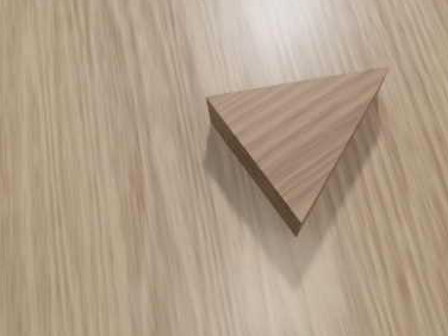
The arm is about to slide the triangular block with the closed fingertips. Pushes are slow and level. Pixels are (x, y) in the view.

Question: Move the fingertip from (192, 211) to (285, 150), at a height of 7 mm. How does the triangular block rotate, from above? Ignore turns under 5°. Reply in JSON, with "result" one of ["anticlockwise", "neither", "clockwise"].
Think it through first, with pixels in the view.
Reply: In the view, it goes mostly right.
The center of mass is at (297, 137). Projected to the push's height, it's at (296, 142).
The push's line passes through the center of mass.
Pushing right, through the center of mass, slides it with almost no turn.
Answer: {"result": "neither"}
